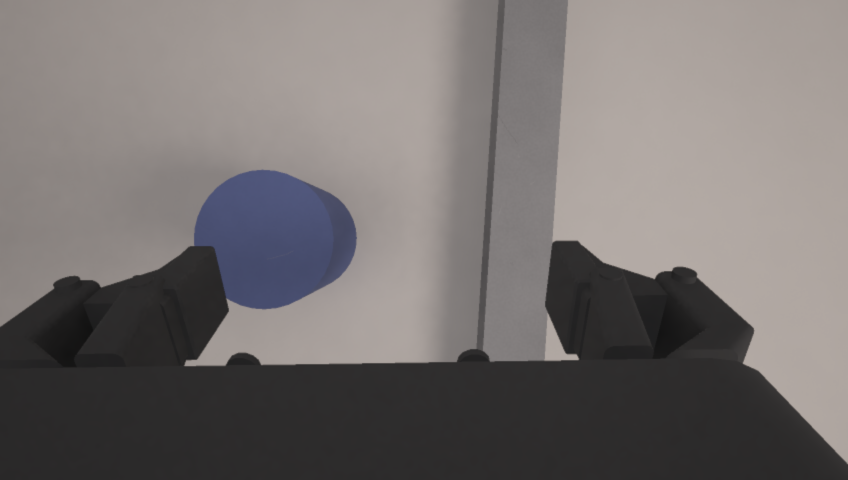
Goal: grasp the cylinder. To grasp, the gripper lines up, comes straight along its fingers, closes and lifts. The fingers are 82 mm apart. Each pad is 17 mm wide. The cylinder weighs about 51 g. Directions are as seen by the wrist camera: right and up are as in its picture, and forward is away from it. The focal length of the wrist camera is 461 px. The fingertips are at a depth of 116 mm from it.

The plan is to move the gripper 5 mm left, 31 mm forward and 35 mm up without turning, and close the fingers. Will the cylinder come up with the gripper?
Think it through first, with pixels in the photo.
Open fingertips: (250, 163) and (506, 159)
Their height above the table: 29 mm
Way in: a finger hits the cylinder at (227, 214).
Answer: No.
